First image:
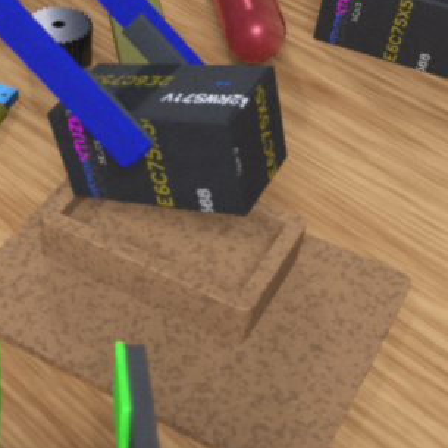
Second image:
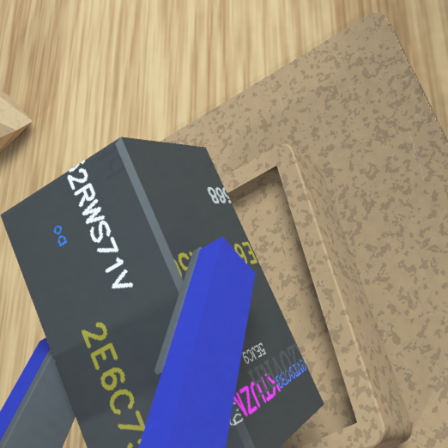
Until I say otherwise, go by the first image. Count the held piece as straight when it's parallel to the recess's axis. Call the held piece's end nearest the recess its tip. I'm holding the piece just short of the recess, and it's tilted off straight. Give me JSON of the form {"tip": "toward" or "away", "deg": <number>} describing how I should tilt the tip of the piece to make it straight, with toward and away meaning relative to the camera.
{"tip": "away", "deg": 8}
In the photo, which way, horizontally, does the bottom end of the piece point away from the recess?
Right
